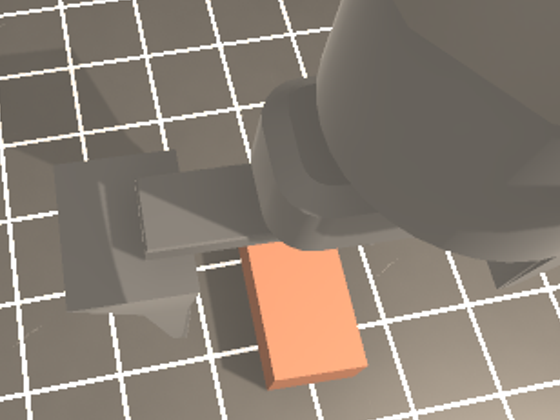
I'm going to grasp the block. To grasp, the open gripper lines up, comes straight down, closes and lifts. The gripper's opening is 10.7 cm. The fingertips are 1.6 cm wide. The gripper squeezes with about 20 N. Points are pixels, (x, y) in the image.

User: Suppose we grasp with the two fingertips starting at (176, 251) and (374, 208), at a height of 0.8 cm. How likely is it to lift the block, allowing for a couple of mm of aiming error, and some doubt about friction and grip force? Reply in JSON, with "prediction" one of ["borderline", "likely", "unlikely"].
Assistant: {"prediction": "likely"}
